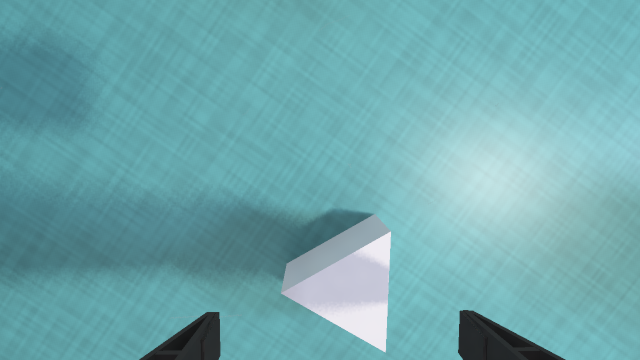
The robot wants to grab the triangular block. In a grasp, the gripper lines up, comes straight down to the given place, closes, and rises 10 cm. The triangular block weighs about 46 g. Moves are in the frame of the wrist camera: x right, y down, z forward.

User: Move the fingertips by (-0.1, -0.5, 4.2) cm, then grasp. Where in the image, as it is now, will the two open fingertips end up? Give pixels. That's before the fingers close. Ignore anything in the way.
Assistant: (242, 283) and (422, 282)

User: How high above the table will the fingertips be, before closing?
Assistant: 3.6 cm

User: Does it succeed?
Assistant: Yes.
